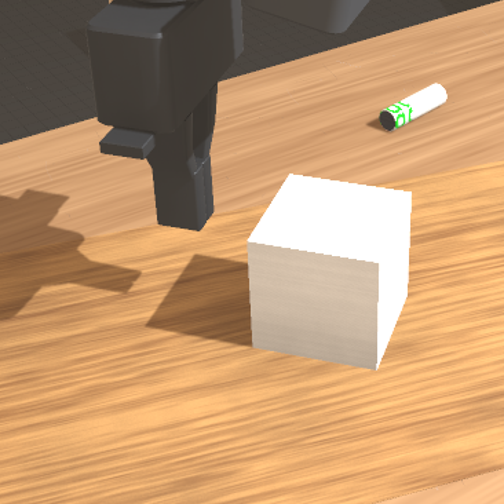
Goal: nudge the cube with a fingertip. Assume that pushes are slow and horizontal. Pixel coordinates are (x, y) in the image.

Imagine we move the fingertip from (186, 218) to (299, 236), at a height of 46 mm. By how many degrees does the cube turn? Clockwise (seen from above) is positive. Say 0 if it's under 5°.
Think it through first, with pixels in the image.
In the image, it goes mostly right.
The center of mass is at (332, 269). Projected to the push's height, it's at (332, 242).
The push's line passes through the center of mass.
Pushing right, through the center of mass, slides it with almost no turn.
Answer: 0
